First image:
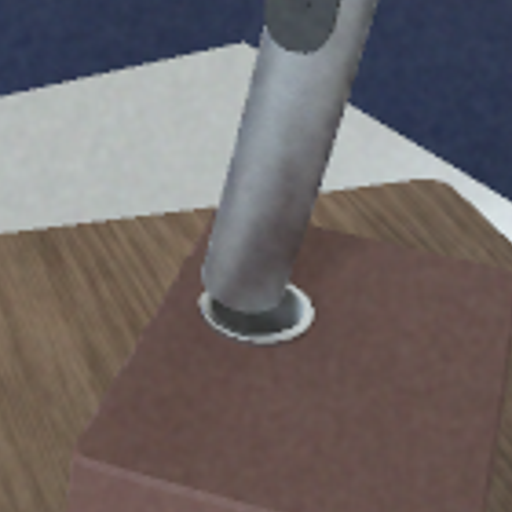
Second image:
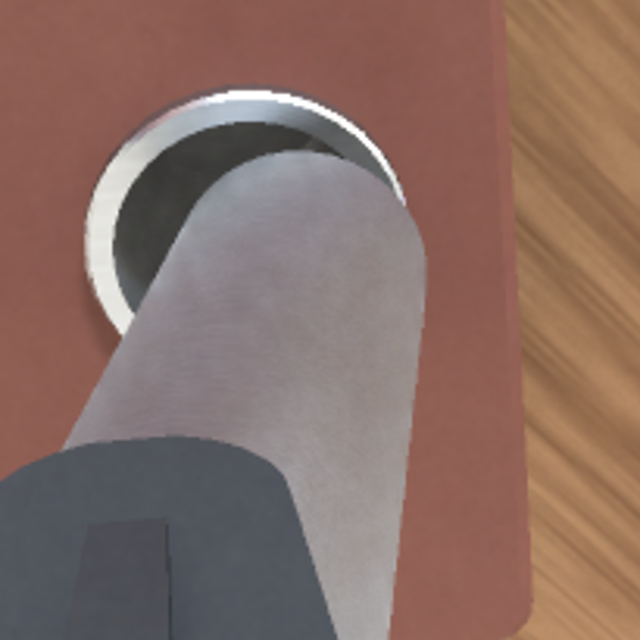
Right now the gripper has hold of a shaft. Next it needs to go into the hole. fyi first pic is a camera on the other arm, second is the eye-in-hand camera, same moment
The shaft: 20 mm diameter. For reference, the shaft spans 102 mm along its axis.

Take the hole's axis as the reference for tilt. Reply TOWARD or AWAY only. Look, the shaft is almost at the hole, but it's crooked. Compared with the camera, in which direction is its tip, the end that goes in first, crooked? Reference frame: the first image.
AWAY
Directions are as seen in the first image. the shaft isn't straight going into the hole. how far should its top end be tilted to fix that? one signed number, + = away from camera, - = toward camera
+10°
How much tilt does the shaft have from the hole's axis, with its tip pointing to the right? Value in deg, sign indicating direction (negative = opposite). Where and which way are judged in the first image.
-6
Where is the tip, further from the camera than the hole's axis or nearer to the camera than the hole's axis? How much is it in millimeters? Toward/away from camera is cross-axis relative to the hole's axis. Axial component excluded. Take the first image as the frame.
0.9 mm further
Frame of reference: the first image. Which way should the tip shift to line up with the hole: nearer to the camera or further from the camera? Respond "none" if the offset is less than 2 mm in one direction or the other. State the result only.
none
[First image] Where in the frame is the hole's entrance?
[257, 305]
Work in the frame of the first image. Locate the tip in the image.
[244, 280]
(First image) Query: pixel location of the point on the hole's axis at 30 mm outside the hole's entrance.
[273, 193]
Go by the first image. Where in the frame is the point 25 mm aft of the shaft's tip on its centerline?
[267, 200]
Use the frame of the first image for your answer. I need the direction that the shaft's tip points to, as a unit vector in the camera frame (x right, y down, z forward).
[-0.10, 0.78, 0.61]
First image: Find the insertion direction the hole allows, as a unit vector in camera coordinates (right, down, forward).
[-0.03, 0.89, 0.45]
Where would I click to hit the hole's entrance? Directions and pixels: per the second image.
[246, 249]
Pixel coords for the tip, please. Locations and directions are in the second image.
[299, 275]
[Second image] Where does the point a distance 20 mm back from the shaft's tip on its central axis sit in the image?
[273, 359]
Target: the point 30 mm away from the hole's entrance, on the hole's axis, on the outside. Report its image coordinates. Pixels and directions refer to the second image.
[265, 430]
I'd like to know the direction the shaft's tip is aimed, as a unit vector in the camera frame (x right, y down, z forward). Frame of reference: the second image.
[0.17, -0.39, 0.91]
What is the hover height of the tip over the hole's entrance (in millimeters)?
5.8
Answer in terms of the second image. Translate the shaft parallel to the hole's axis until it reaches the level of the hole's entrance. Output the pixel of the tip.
[295, 245]
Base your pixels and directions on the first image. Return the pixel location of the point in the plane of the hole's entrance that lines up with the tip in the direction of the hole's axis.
[241, 301]
